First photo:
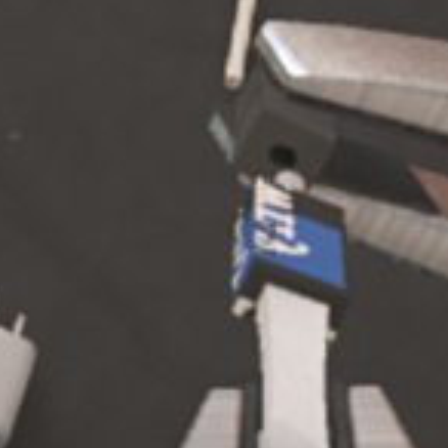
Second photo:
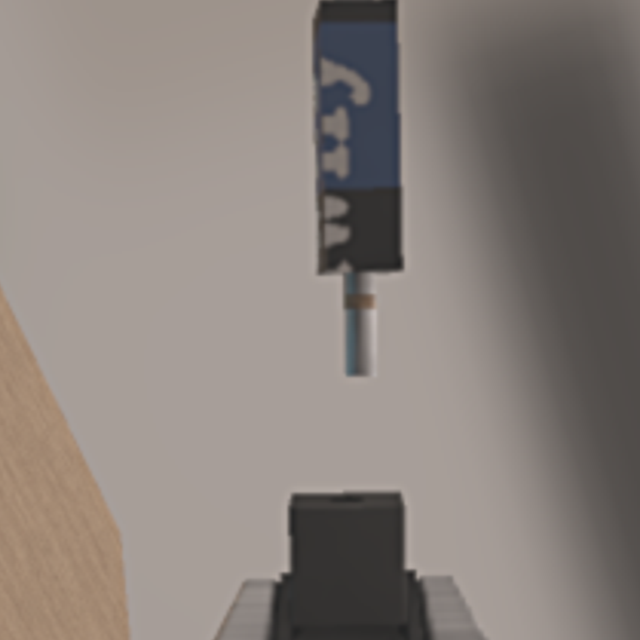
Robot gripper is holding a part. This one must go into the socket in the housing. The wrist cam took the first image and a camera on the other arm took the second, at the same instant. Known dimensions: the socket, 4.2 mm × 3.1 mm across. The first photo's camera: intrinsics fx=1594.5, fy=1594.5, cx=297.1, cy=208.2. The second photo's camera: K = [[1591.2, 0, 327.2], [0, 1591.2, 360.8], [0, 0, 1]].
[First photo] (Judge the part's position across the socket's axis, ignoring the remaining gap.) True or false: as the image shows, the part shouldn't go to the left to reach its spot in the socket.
False

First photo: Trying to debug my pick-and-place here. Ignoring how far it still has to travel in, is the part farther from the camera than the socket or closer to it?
Closer

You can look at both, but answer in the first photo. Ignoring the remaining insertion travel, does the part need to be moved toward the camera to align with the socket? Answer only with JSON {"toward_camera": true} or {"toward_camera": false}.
{"toward_camera": false}

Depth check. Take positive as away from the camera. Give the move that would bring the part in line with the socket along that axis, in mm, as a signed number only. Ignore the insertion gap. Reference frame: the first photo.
+1.3
